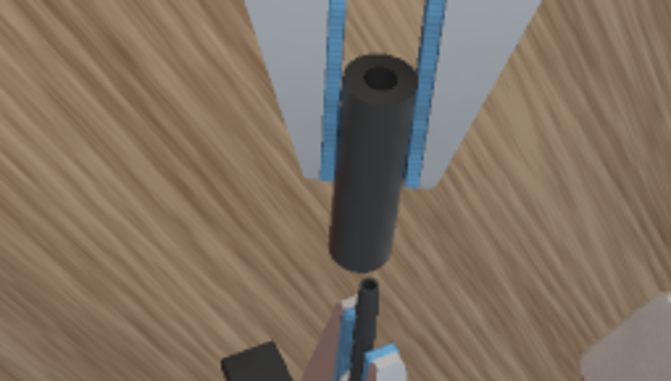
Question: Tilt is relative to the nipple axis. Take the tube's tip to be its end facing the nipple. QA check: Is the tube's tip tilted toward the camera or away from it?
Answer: The tip is tilted 2° away from the camera.

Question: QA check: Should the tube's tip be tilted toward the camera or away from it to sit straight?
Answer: The tip should be tilted 2° toward the camera.

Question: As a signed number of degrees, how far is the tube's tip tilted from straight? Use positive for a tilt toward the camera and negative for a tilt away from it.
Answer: -2°

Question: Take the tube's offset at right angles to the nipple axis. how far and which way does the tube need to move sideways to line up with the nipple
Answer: 2.1 mm right

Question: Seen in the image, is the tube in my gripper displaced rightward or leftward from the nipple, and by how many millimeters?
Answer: Leftward, 2.1 mm

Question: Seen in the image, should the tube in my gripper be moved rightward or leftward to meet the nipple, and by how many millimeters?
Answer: Rightward, 2.1 mm
